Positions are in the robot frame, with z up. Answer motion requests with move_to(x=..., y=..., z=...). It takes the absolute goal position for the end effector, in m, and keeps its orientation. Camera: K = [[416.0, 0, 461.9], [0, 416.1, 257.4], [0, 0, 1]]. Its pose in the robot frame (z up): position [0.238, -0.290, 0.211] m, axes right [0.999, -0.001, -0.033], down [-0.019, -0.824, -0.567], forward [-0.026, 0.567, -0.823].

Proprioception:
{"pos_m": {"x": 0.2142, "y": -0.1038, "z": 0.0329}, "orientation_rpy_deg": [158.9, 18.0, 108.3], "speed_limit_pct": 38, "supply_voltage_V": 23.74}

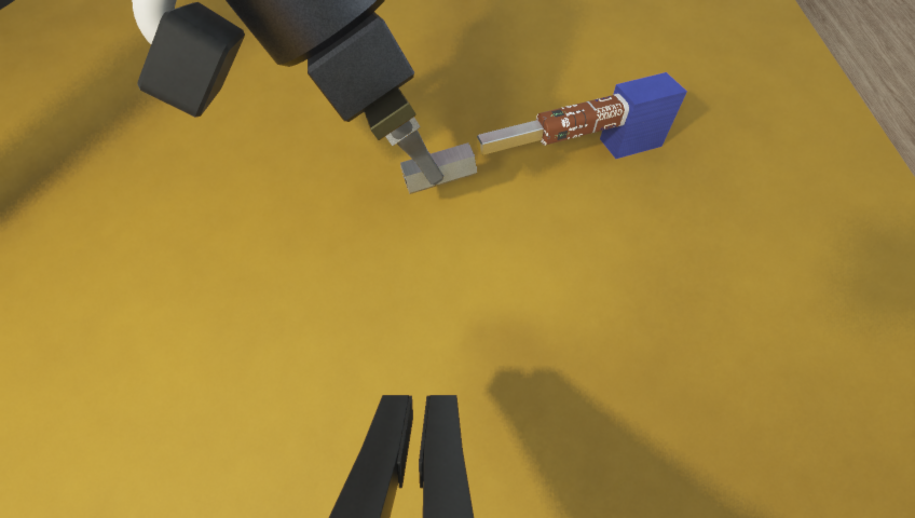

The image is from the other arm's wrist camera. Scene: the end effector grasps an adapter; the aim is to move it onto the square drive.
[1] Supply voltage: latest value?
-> 23.74 V

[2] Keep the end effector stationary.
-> move_to(x=0.2142, y=-0.1038, z=0.0329)
